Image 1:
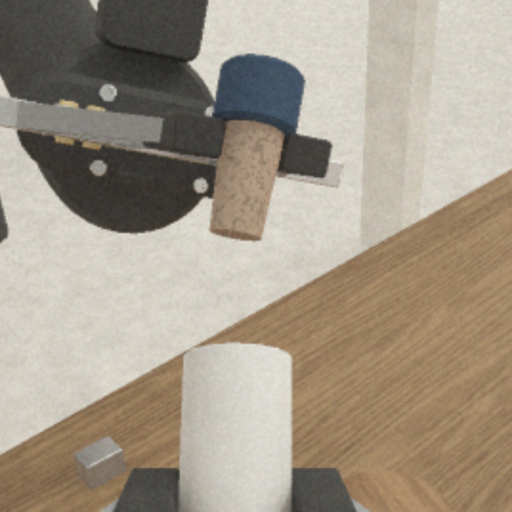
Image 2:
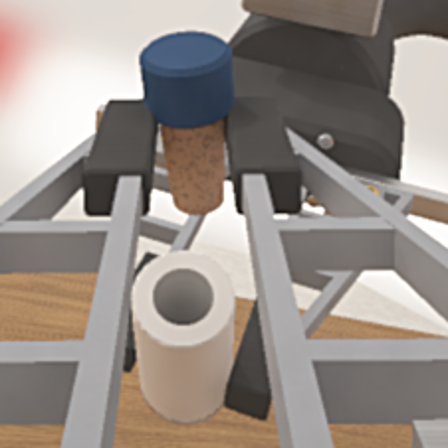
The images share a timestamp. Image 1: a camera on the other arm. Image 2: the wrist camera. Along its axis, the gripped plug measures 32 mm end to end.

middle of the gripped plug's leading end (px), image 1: (235, 235)
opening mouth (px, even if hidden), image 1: (237, 356)
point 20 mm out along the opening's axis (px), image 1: (239, 261)
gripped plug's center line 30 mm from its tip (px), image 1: (261, 82)
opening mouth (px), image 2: (183, 296)
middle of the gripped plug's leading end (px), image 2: (198, 198)
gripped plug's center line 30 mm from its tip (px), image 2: (185, 61)
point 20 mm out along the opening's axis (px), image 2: (181, 238)
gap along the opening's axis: 22 mm
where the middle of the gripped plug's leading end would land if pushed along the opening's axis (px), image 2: (199, 262)
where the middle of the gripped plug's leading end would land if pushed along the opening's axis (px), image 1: (233, 345)
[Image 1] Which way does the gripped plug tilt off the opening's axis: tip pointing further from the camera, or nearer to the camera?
further
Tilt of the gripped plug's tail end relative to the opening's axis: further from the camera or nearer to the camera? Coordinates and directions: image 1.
nearer
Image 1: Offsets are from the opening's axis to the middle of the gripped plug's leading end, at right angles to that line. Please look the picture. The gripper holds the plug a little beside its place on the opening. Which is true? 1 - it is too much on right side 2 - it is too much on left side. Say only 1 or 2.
2
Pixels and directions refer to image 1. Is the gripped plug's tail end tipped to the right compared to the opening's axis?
yes
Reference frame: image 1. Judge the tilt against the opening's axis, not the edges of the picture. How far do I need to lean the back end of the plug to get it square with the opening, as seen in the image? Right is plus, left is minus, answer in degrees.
-9°
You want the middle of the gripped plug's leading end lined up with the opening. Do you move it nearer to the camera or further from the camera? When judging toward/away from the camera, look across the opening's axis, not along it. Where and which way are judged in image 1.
further
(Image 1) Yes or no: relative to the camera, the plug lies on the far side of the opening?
No
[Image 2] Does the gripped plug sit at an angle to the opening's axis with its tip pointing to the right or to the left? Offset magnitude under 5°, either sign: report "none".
none
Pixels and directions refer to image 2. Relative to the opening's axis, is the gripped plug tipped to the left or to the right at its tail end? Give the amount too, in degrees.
left, 4°
